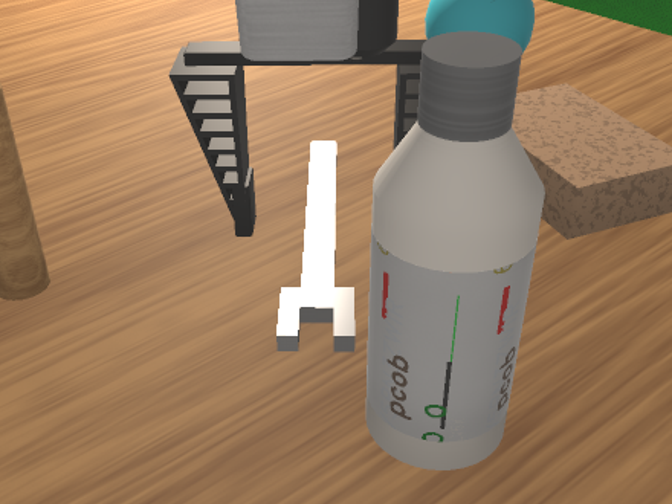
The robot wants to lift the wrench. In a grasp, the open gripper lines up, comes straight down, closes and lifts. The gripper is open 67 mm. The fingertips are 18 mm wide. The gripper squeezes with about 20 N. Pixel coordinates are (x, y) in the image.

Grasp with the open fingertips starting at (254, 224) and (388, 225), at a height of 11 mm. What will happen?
The fingers miss it, and close on air.
